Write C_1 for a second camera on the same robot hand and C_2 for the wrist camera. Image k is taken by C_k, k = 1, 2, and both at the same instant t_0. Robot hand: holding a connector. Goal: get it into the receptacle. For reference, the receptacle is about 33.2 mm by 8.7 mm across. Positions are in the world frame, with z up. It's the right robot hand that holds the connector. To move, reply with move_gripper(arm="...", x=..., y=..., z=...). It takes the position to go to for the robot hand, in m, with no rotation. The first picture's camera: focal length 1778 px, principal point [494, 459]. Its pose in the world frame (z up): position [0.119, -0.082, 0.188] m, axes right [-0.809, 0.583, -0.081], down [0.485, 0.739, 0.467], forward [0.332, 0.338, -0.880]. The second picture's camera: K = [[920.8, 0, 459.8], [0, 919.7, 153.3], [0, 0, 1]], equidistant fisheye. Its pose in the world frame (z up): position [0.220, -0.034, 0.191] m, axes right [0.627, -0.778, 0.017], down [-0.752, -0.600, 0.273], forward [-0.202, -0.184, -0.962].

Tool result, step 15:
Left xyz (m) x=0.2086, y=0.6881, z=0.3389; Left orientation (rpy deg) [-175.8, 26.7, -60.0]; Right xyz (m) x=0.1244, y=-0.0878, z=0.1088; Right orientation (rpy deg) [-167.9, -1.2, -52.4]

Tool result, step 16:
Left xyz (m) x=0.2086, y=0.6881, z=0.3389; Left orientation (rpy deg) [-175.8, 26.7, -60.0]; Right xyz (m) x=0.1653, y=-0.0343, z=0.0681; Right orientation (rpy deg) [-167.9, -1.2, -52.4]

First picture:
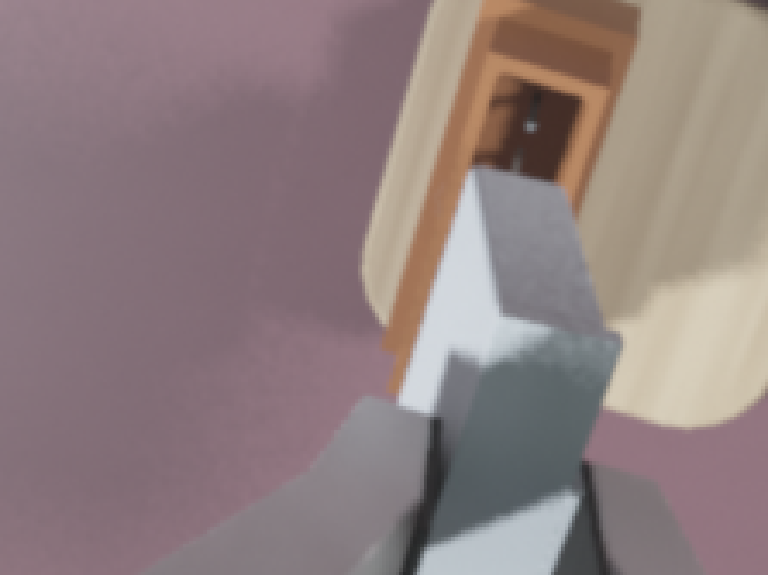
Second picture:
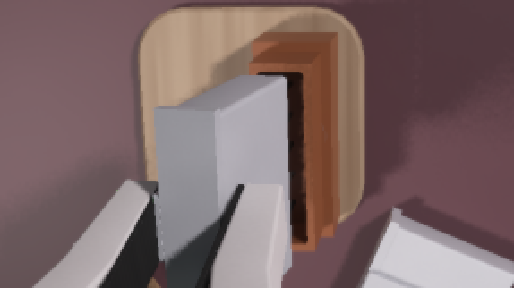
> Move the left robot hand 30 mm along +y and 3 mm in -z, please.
move_gripper(arm="left", x=0.2086, y=0.7181, z=0.3359)
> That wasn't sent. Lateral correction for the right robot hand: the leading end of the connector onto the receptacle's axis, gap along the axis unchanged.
move_gripper(arm="right", x=0.1630, y=-0.0358, z=0.0681)
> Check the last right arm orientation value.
[-167.9, -1.2, -52.4]
